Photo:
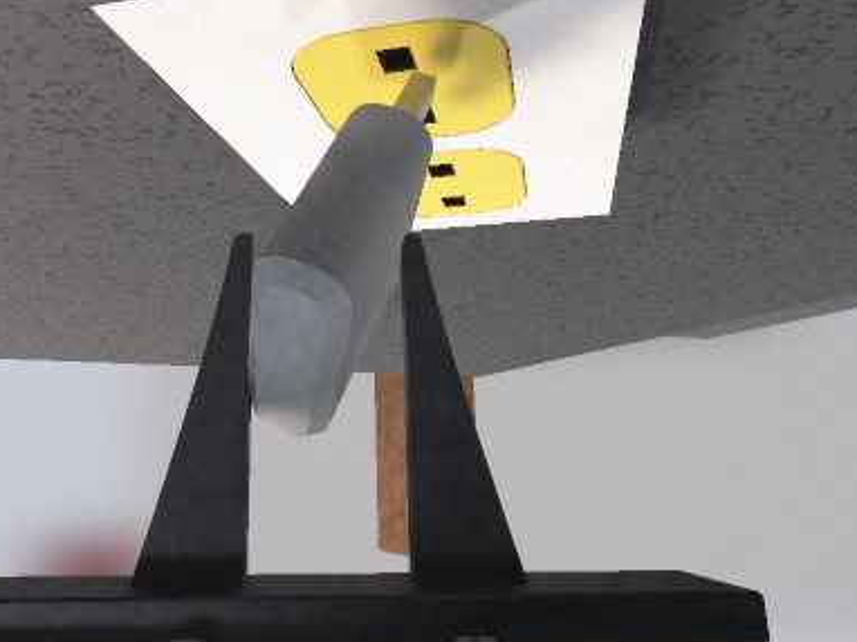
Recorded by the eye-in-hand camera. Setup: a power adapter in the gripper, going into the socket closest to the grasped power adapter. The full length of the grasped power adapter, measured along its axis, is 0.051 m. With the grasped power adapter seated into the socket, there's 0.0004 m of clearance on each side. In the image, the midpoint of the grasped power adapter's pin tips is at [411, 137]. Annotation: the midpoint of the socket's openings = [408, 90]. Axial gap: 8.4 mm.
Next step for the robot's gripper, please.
Tilt the power adapter's tail end 20° right and 28° to the far side, pivoting on its leading end. Twist it 16° counterclockwise, as seen from its tail end. Move the power adapter 1.1 mm to the near side. Then slide it straight in.
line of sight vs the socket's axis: 64°
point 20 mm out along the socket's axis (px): [412, 199]
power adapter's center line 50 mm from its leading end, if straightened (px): [422, 437]
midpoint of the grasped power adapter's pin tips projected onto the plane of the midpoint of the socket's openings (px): [409, 93]
